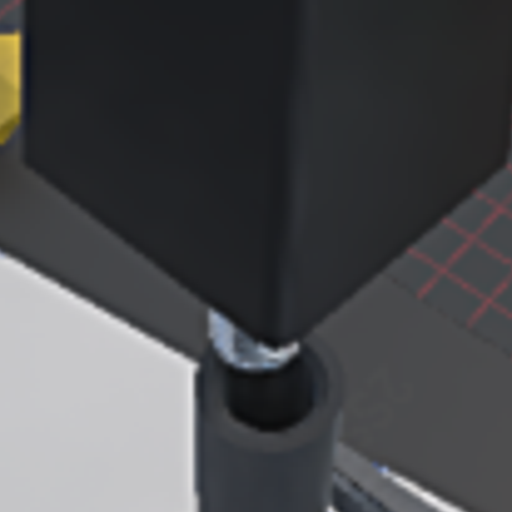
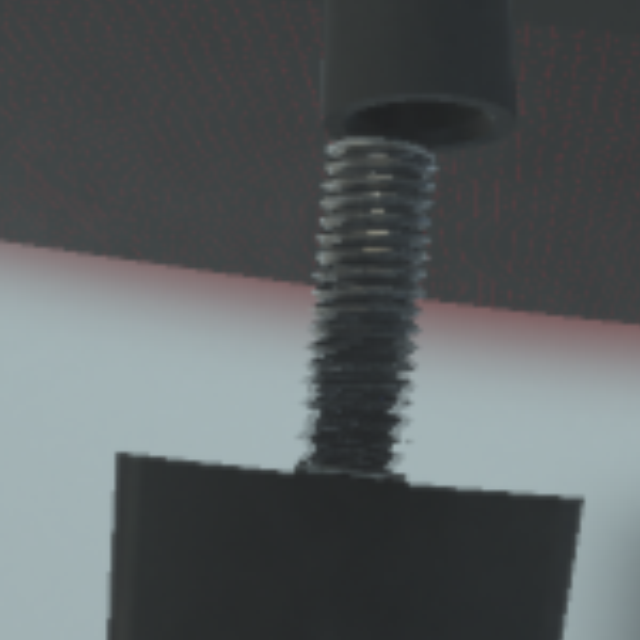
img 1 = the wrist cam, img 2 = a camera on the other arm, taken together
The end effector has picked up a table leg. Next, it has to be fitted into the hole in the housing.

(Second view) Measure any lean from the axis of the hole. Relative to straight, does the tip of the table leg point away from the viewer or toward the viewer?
toward
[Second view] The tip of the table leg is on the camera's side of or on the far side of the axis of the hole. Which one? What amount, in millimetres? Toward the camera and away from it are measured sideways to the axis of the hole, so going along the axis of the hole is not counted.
3.9 mm to the far side
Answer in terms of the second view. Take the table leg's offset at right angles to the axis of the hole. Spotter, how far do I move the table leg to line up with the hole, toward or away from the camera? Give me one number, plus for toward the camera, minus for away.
+3.9 mm
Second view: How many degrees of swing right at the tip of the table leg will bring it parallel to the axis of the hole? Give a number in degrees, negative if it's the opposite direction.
-5
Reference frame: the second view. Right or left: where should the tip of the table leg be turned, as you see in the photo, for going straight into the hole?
left
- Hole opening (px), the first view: [269, 383]
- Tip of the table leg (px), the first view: [255, 336]
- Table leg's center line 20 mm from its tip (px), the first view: [265, 179]
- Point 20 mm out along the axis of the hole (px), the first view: [277, 253]
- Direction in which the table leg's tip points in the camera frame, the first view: [0.01, 0.69, 0.72]
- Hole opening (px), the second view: [419, 125]
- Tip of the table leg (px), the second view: [382, 149]
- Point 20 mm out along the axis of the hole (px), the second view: [420, 419]
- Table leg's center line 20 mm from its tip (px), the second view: [354, 433]
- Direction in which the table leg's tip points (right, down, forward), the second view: [0.10, -0.96, 0.27]
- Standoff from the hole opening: 0.6 mm
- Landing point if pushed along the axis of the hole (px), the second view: [382, 141]
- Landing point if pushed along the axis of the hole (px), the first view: [255, 339]
